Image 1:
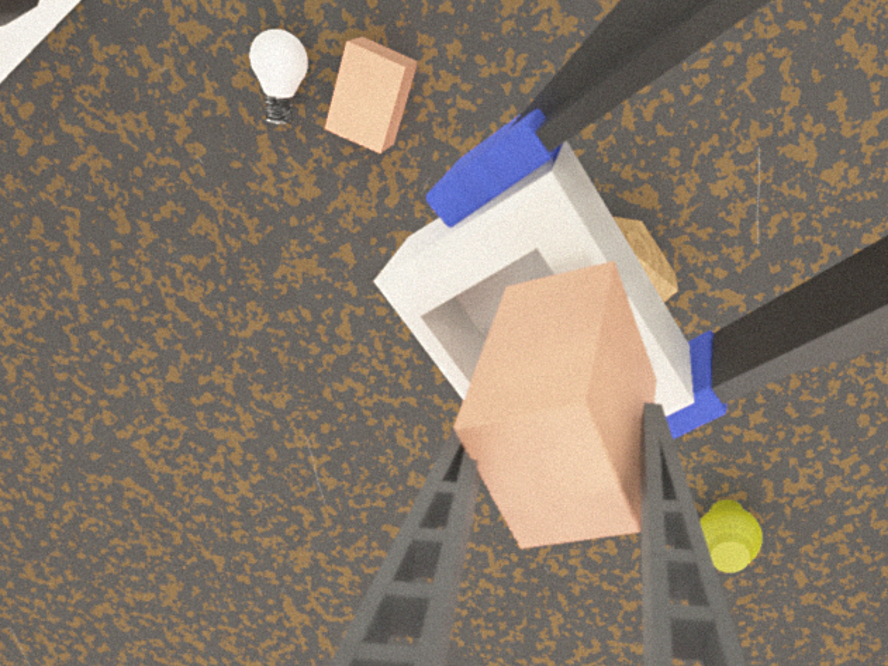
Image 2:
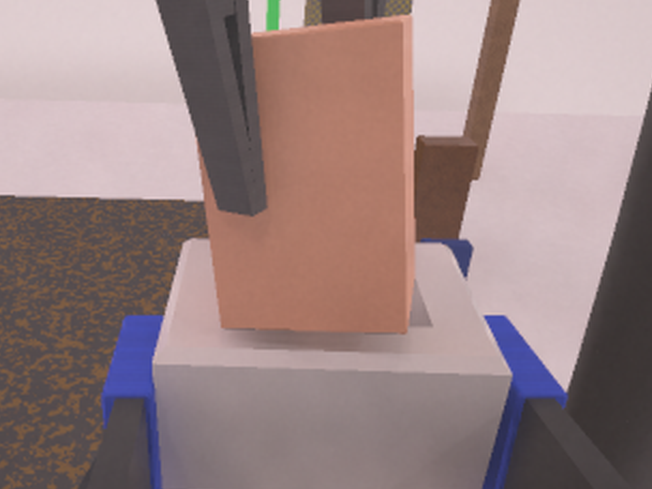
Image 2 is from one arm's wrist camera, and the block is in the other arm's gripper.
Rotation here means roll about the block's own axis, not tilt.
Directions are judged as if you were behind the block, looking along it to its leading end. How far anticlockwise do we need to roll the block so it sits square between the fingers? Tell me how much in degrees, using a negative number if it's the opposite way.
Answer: -24
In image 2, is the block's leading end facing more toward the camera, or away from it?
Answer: Away
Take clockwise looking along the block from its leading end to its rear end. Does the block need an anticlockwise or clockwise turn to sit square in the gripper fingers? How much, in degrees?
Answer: Anticlockwise, 24 deg
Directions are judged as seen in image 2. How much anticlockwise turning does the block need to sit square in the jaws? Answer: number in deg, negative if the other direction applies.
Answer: -24
